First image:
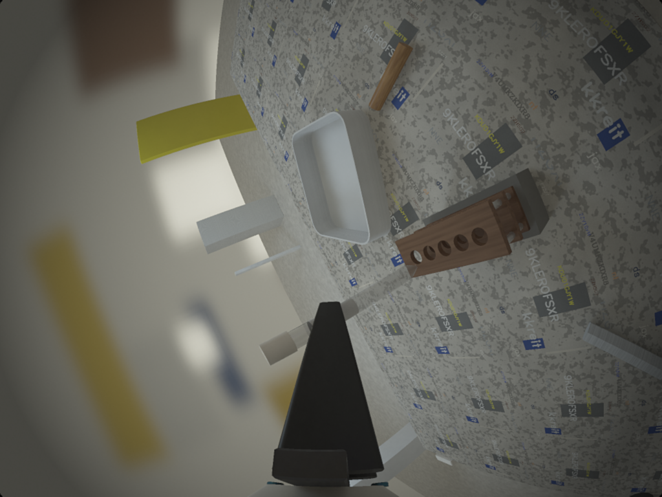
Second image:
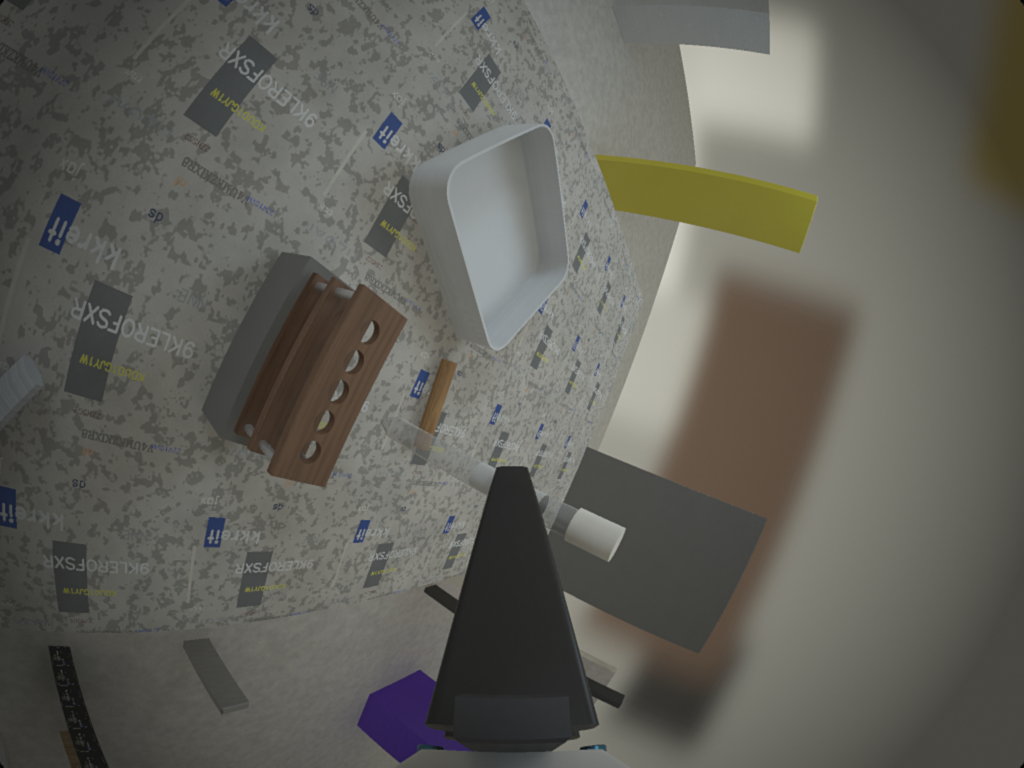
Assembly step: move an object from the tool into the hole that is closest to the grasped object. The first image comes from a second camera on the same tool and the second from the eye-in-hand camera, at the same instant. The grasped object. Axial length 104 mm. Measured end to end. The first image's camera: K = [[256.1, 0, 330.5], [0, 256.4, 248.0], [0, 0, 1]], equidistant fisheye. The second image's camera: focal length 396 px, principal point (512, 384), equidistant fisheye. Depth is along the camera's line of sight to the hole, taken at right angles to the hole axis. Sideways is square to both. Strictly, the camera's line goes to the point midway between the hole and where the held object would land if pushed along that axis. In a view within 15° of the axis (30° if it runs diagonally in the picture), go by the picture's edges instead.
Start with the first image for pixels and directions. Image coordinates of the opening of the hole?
(444, 248)
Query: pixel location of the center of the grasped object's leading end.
(415, 266)
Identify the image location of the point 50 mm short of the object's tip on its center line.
(355, 304)
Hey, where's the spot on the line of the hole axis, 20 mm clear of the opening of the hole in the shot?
(428, 259)
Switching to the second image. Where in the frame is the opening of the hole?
(338, 392)
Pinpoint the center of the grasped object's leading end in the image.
(382, 420)
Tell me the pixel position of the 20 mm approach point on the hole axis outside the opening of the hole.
(363, 407)
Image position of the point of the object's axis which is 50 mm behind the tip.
(473, 472)
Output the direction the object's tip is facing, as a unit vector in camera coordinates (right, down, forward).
[-0.82, -0.31, 0.48]
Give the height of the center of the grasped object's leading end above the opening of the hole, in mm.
34 mm
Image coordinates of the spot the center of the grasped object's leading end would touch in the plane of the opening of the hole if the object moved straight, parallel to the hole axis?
(338, 393)
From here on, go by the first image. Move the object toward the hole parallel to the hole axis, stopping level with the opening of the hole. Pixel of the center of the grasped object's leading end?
(444, 247)
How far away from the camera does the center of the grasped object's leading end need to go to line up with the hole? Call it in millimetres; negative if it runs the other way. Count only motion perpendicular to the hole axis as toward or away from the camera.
1
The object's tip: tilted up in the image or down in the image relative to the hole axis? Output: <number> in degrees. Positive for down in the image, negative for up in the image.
-0.4
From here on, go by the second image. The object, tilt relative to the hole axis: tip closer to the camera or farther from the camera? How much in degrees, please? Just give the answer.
Farther, 0.4°
